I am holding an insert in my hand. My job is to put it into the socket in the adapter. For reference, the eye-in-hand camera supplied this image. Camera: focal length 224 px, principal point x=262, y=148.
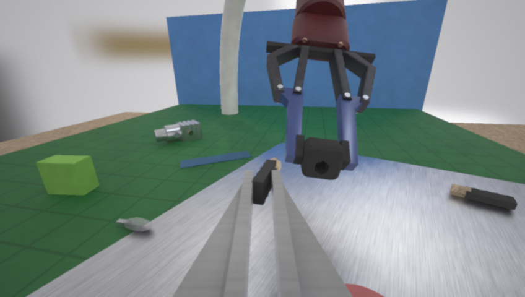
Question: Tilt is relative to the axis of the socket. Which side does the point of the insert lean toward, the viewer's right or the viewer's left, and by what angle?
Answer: The viewer's right, 9°
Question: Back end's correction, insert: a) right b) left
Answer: a
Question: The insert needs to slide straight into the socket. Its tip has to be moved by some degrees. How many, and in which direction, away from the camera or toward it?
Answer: 8 degrees, toward the camera.
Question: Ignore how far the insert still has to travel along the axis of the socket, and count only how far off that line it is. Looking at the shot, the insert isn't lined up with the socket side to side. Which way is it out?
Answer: Left
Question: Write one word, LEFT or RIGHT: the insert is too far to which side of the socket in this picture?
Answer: LEFT
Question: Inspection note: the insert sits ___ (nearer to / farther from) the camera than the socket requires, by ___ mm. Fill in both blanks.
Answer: Nearer to, 8.8 mm
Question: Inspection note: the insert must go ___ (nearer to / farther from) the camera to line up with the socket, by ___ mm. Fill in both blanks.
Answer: Farther from, 8.8 mm
